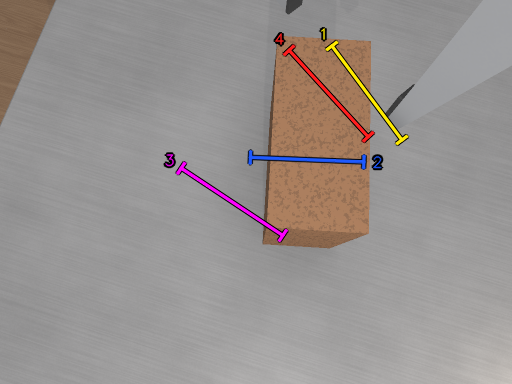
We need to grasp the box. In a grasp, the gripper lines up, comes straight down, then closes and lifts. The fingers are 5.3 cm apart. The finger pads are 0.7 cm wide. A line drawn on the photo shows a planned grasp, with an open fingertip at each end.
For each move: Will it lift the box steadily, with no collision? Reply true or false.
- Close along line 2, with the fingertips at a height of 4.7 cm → true
